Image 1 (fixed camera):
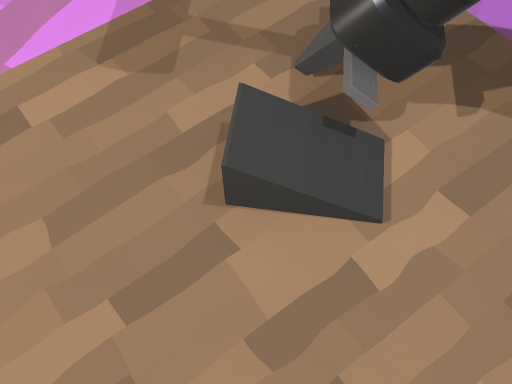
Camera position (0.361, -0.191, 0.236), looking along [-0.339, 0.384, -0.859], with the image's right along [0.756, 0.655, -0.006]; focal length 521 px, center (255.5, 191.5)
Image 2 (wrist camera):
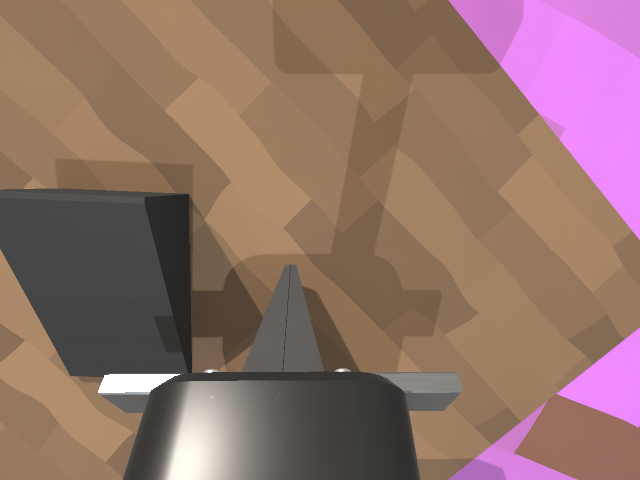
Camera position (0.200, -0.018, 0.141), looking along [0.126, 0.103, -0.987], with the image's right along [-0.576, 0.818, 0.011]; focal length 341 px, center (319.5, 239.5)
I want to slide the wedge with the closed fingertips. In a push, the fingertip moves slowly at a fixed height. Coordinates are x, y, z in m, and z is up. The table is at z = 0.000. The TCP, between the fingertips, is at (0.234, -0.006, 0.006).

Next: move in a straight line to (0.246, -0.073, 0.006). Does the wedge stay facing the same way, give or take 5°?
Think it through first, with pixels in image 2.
The push goes from (291, 270) to (133, 200).
In image 2, it goes mostly left.
The center of mass is at (110, 267). Projected to the push's height, it's at (120, 263).
The push's line passes above the center of mass.
Pushing left, above the center of mass, turns it counterclockwise.
Answer: No

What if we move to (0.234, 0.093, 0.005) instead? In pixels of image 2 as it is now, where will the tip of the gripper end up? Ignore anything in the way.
(477, 395)
